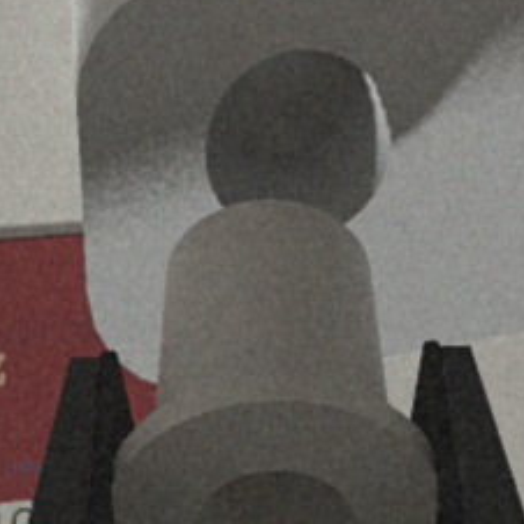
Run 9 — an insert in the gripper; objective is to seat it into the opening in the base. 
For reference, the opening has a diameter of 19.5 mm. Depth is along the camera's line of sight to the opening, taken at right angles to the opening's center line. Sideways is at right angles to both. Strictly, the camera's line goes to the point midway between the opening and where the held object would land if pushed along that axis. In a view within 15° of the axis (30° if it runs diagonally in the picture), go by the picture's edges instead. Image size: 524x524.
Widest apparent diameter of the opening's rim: 197 px
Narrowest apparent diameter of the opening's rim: 179 px

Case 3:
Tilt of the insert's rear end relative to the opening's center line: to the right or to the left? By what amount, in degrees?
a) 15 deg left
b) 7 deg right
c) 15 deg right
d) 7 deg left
a

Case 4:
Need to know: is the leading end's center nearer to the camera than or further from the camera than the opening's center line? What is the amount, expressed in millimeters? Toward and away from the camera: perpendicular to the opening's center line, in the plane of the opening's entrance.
Further, 4.5 mm

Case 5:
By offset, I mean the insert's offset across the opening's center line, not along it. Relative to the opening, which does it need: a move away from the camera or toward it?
toward
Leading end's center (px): (268, 281)
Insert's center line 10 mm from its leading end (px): (271, 386)

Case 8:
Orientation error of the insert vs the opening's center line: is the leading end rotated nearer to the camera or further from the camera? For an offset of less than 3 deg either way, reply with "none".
Nearer

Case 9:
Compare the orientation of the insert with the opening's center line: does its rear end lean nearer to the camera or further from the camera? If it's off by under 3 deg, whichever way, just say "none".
Further
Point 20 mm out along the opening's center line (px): (352, 255)
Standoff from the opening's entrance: 10.9 mm
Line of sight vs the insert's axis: 49 deg
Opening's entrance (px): (299, 145)
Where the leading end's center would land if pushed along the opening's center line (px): (247, 217)
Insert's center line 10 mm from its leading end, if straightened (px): (291, 352)
